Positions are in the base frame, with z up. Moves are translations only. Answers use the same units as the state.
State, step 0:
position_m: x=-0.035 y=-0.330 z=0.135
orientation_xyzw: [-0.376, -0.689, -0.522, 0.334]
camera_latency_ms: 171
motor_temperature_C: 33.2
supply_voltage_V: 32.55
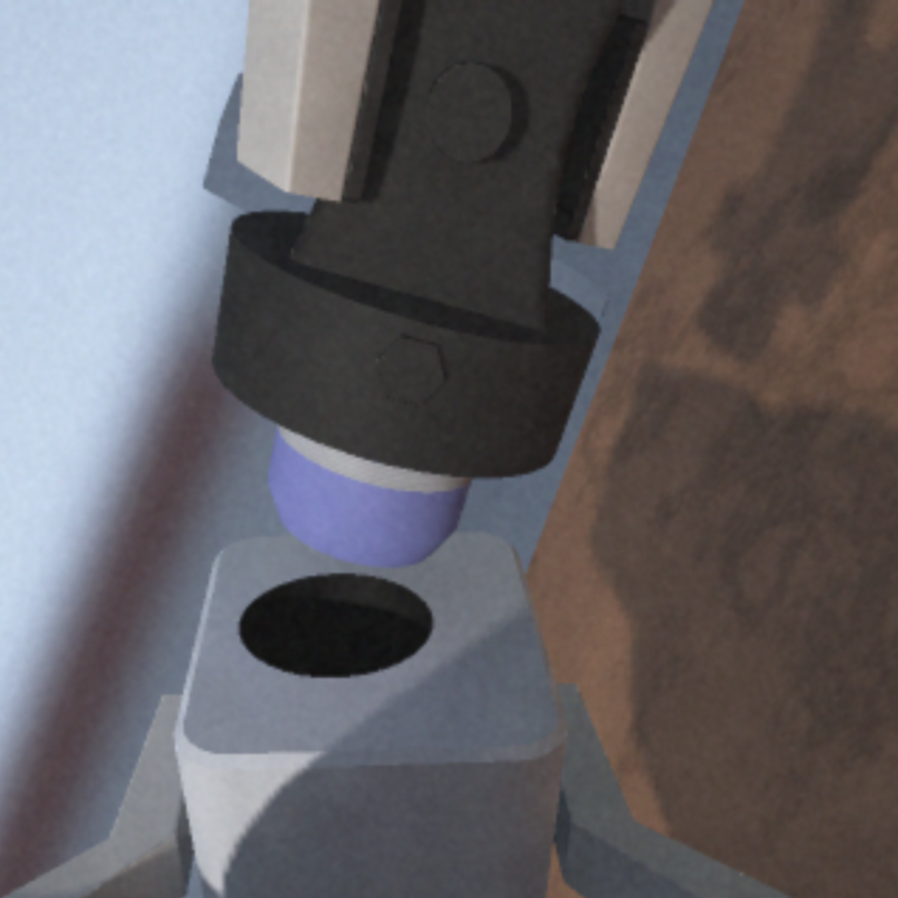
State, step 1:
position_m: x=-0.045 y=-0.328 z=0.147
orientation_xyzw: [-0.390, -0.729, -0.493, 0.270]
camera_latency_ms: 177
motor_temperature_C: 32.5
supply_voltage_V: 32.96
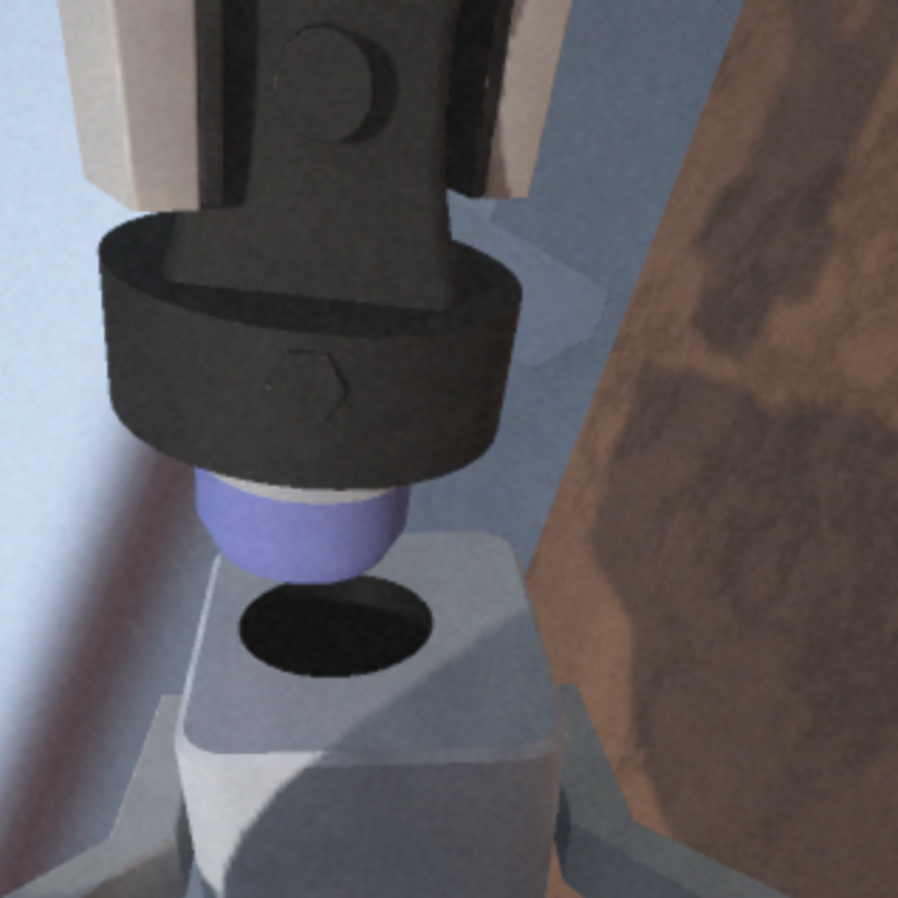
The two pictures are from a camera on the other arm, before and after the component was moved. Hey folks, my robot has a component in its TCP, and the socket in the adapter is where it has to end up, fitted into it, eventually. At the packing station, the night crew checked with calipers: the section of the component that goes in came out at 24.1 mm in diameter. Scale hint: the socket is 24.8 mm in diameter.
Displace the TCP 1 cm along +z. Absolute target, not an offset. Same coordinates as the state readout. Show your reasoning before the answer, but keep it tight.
Now at x=-0.045 y=-0.328 z=0.147
Move by x=0.000 y=0.000 z=0.010
x: -0.045 + 0.000 = -0.045
y: -0.328 + 0.000 = -0.328
z: 0.147 + 0.010 = 0.157
Answer: x=-0.045 y=-0.328 z=0.157
